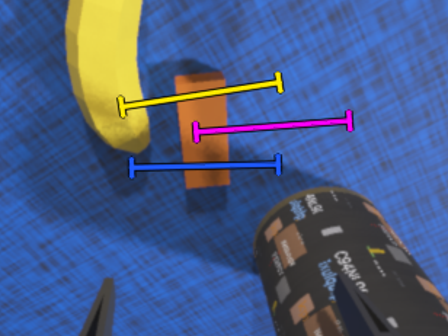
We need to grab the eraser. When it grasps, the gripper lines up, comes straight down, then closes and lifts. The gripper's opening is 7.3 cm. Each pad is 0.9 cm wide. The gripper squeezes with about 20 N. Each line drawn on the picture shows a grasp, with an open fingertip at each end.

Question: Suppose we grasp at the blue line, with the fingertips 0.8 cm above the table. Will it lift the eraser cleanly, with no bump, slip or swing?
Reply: Yes.
